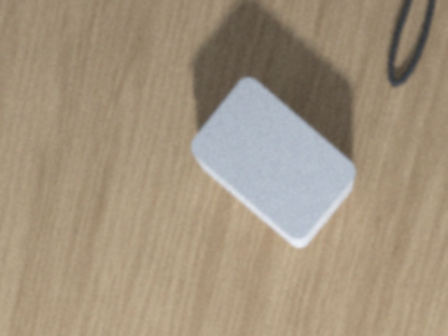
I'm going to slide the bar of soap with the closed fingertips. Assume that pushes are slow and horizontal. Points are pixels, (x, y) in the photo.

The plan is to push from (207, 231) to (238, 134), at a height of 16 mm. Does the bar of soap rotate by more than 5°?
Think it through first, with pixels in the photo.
In the photo, it goes mostly up.
The center of mass is at (275, 166).
The push's line passes left of the center of mass.
Pushing up, left of the center of mass, turns it clockwise.
Answer: Yes
